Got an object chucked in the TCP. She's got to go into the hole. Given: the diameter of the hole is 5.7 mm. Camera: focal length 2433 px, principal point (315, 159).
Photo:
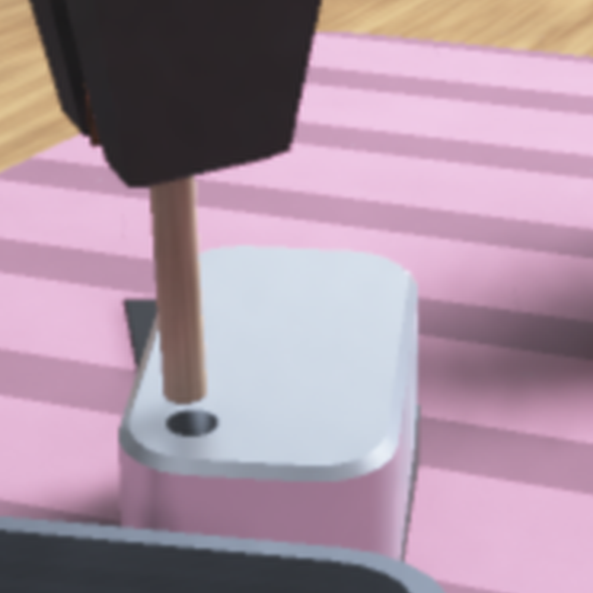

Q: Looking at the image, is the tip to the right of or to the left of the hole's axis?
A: left
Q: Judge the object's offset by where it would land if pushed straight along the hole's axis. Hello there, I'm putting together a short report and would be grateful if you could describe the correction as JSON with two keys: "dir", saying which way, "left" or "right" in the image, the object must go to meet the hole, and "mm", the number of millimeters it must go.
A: {"dir": "right", "mm": 0.7}
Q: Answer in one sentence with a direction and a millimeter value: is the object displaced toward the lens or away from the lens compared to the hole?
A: It is displaced 2.4 mm away from the lens.
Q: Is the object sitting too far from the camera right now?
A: Yes
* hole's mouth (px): (192, 423)
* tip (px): (185, 392)
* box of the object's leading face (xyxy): [163, 381, 207, 404]
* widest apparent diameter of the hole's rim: 54 px
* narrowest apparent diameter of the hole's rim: 27 px
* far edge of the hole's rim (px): (191, 409)
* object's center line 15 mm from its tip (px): (177, 269)
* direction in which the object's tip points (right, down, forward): [0.03, 0.90, 0.44]
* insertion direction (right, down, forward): [0.00, 0.91, 0.41]
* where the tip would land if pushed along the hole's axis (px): (185, 411)
